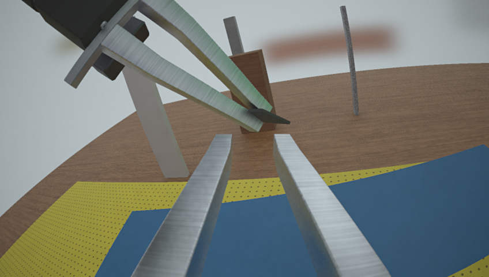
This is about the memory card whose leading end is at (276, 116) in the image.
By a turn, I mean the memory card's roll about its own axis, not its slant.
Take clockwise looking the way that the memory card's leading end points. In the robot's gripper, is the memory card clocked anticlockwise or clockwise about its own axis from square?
Clockwise
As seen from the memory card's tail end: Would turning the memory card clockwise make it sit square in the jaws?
No
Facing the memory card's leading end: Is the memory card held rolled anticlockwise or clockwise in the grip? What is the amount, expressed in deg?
14.3° anticlockwise
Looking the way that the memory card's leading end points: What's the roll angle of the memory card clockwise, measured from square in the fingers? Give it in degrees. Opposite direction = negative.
14.3
